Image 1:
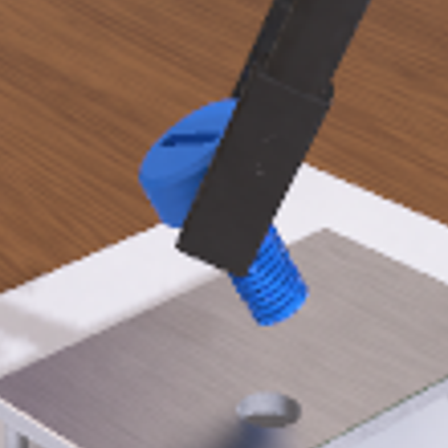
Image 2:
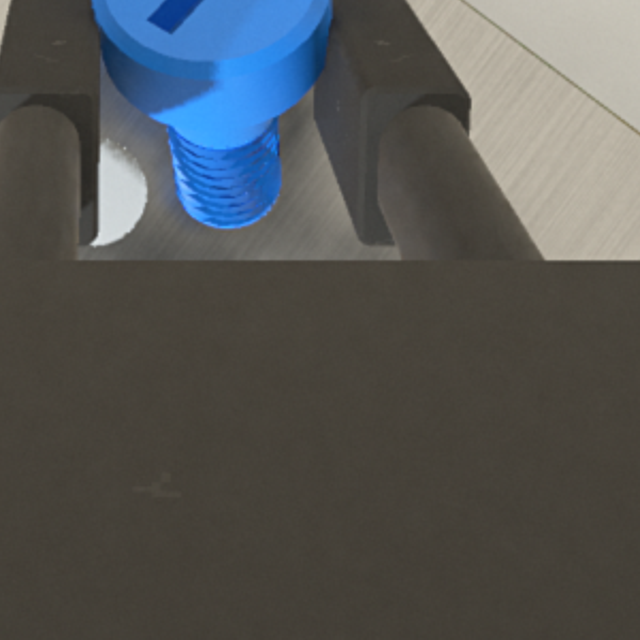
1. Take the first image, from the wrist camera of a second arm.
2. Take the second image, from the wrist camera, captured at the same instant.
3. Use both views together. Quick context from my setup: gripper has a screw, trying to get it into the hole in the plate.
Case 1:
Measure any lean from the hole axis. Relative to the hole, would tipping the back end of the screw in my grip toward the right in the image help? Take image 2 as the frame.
Yes

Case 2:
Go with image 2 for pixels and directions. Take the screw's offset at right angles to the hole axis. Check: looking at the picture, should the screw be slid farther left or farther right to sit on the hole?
Farther left

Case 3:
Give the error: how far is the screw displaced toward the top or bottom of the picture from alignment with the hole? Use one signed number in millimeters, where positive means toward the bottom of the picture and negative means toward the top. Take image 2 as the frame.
-1.1 mm

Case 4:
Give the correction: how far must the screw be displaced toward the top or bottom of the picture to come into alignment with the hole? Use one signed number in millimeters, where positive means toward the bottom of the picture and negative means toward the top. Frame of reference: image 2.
+1.1 mm

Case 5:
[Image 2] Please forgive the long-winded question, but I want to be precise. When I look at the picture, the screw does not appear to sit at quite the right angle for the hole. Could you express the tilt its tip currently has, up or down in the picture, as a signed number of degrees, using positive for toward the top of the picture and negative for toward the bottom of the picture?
-32°

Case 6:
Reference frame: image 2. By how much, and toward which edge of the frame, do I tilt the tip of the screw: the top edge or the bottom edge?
32° toward the top edge

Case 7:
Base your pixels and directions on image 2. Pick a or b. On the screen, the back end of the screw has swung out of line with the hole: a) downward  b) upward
b
